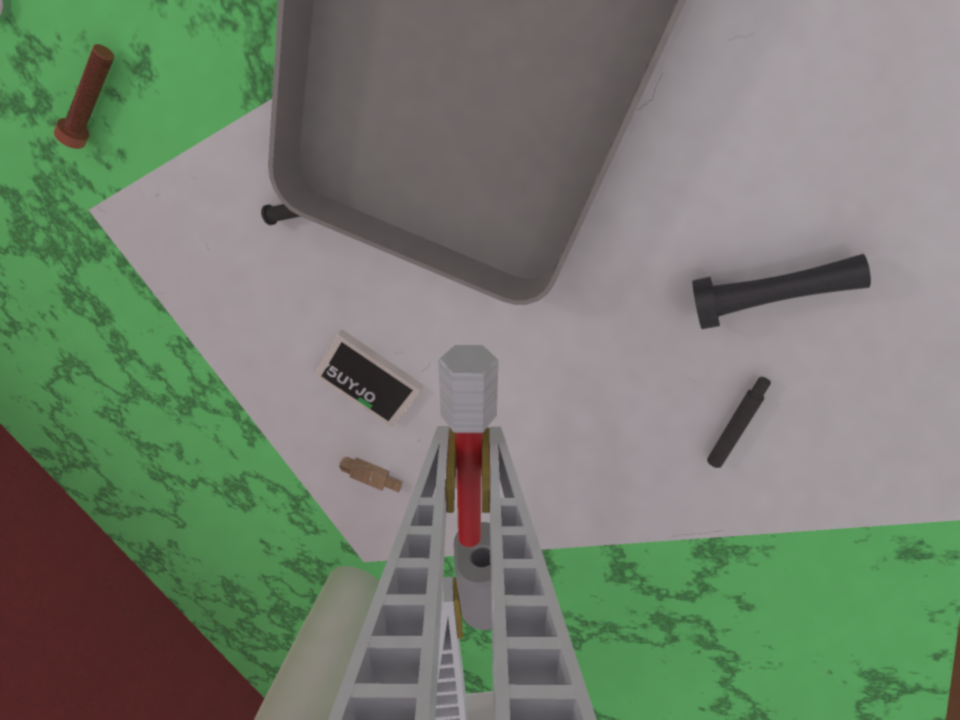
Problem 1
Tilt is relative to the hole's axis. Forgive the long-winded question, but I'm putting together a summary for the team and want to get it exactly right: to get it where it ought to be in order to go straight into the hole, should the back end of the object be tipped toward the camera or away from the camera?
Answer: Away
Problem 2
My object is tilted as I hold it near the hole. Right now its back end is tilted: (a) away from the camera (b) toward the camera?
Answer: b
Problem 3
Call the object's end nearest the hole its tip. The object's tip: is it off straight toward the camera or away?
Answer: Away, by 3.0°.
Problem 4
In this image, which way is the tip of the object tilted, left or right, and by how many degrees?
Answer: Left, 4.4 degrees
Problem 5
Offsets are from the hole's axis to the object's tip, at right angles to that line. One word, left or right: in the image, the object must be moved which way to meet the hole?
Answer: right
